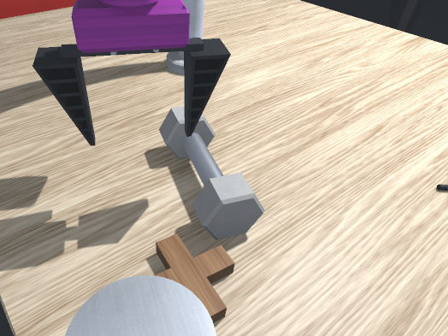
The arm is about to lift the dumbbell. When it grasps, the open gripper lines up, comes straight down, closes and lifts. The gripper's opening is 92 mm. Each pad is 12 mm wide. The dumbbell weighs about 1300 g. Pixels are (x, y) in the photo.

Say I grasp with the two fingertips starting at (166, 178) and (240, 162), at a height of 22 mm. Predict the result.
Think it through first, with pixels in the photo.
Way in: clear.
The fingers overlap it by 19 mm from their tips.
Width at the pads: 24 mm
Once gripped, the pads press on it head-on.
Weight: about 1300 g
Center of mass: (205, 164), 1 mm horizontally from the middle of where it's gripped
The pads can hold that.
Answer: It's held firmly, and lifts cleanly.
